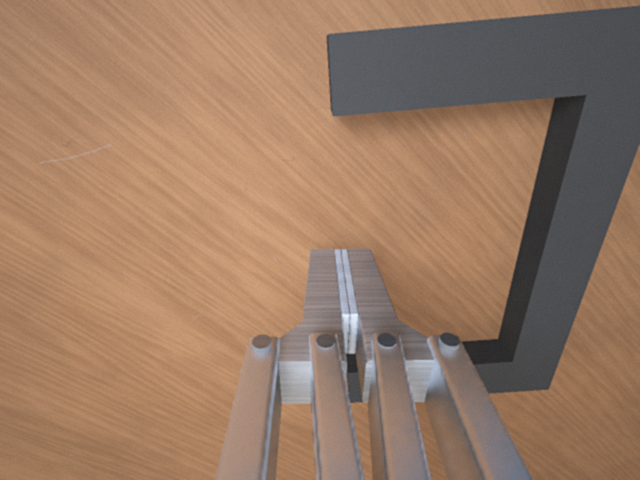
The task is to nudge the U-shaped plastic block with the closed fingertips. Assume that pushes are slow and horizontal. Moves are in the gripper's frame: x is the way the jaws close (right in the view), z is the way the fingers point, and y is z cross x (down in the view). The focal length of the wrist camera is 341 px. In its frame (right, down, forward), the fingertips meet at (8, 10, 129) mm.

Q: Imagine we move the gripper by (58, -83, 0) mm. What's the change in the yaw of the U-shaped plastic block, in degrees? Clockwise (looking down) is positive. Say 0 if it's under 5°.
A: 15
